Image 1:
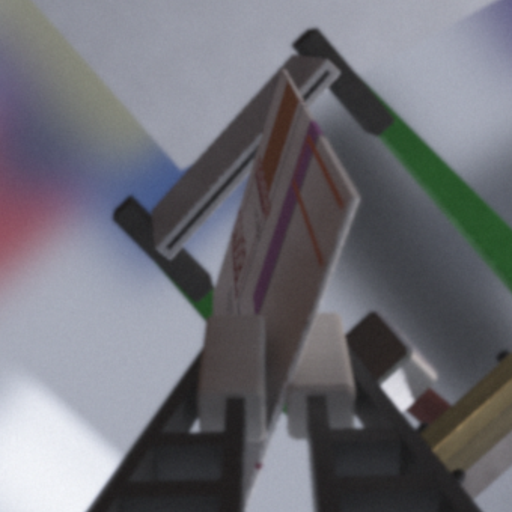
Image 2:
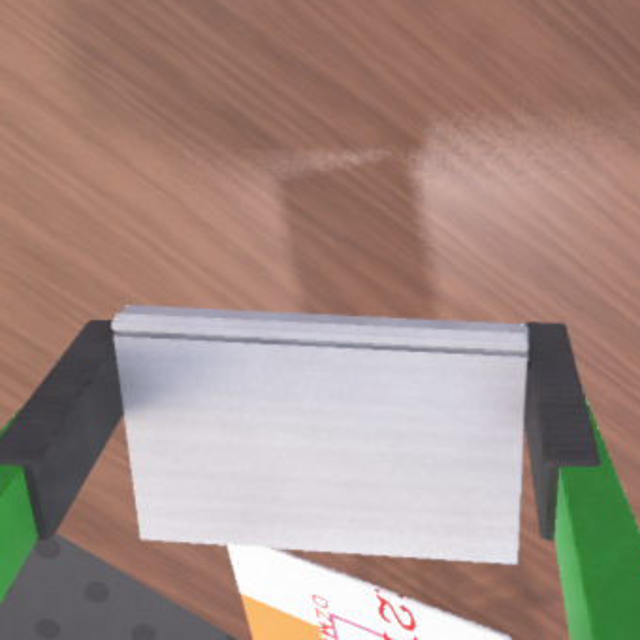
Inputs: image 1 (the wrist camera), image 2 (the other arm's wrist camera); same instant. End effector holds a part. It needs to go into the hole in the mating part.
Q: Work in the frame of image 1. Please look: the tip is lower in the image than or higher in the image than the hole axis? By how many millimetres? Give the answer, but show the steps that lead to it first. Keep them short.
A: Tip at (247, 186), hole at (247, 161)
Gap along the axis ≈ 3.7 mm
Pushed straight in, it lands at (245, 182)
Its miss has a component of 21.7 px toward the bottom of the picture
Scale that way ≈ 4.34 px/mm
Offset = 21.7 / 4.34 = 5.0 mm
Answer: Lower, 5.0 mm
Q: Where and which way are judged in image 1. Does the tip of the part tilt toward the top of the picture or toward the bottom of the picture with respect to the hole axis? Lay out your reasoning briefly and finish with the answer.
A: Tip at (247, 186)
50 mm back along its center line: (262, 278)
If it were straight, that would be at (294, 246)
The difference has a component of 31.7 px toward the bottom of the picture
At about 5.92 px/mm, that's 31.7 / 5.92 = 5.4 mm
Its rear end leans asin(5.4 / 50) = 6° that way, so its tip points toward the top of the picture
Answer: Up
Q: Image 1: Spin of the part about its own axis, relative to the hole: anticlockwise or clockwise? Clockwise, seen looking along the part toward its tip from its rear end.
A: Anticlockwise
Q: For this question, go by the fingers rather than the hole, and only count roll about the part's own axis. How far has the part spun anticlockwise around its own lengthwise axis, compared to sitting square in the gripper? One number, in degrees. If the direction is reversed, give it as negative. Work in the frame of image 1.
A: -19
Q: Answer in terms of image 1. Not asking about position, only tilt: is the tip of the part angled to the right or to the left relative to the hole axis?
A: Right
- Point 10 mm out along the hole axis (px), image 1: (254, 168)
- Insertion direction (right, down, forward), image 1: [-0.16, -0.24, 0.96]
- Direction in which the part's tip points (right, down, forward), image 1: [-0.06, -0.34, 0.94]
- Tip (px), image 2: (351, 578)
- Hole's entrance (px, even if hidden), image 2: (329, 542)
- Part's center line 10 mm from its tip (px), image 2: (362, 629)
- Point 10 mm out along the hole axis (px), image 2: (331, 593)
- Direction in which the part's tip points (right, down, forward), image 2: [-0.13, -0.94, -0.32]
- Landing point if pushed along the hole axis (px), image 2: (351, 558)
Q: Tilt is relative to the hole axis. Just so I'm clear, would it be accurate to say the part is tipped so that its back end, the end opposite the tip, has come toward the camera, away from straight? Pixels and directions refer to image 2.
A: Yes
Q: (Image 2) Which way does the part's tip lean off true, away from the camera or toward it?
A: Away
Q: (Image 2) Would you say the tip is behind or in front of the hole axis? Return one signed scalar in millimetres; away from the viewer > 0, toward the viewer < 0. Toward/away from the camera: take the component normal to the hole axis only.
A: -3.9
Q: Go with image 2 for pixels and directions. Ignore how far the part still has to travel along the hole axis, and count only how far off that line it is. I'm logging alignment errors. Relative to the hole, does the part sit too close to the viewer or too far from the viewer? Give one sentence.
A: It sits too close to the viewer.
